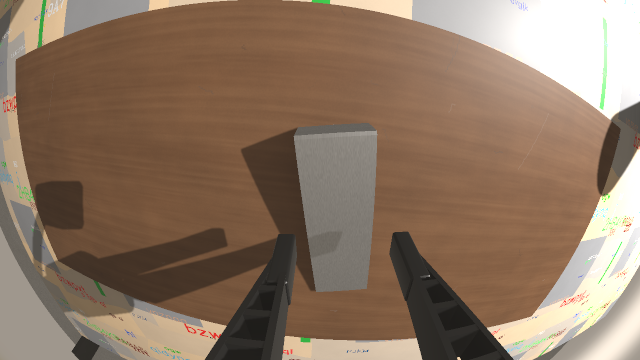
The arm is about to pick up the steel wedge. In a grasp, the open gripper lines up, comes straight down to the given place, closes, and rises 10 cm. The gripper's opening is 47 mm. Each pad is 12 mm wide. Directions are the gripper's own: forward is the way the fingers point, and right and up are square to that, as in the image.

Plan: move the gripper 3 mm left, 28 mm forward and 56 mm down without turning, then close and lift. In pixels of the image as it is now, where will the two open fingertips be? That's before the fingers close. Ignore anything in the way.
(300, 283) and (366, 282)

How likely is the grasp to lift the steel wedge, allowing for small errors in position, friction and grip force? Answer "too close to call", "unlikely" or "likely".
unlikely
